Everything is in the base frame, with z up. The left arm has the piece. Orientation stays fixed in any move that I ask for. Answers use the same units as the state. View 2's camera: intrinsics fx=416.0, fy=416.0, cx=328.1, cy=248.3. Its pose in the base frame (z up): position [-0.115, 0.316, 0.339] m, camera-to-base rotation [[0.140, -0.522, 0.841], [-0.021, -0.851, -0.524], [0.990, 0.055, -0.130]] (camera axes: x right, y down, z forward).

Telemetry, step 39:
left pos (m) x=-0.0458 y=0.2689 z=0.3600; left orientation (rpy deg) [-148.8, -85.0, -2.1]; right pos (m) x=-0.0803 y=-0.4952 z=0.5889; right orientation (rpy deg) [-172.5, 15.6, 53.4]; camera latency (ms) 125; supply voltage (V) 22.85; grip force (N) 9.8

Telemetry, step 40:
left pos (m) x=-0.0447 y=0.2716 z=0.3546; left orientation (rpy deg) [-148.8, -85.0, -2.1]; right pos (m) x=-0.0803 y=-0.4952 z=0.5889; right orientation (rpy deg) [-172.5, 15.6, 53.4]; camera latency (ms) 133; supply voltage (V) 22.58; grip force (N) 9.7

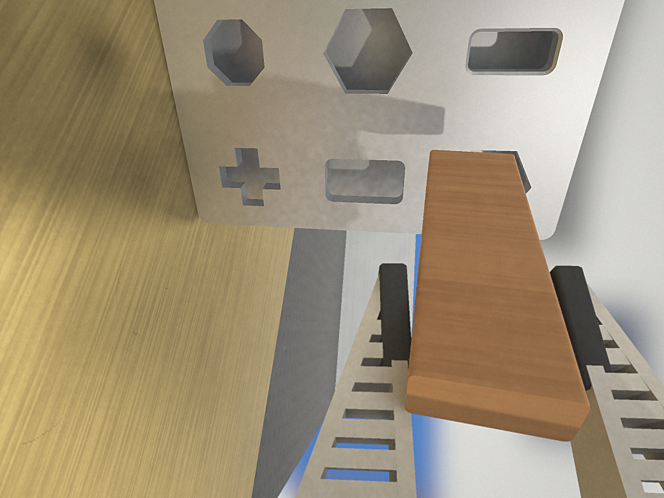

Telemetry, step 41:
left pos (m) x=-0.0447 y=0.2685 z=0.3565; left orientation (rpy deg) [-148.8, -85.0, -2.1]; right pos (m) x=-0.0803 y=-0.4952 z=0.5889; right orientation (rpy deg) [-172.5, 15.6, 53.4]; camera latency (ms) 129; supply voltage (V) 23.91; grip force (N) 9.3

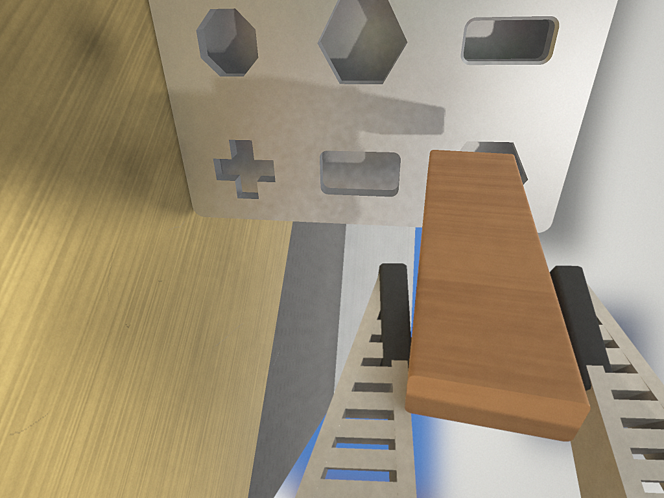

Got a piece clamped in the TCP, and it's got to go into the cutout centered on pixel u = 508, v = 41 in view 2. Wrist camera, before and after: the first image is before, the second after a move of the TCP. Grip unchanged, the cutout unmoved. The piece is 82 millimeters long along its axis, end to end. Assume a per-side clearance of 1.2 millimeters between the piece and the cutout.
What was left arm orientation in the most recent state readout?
[-148.8, -85.0, -2.1]
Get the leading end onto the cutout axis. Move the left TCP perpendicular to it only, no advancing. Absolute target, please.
x=-0.0447 y=0.2991 z=0.3679
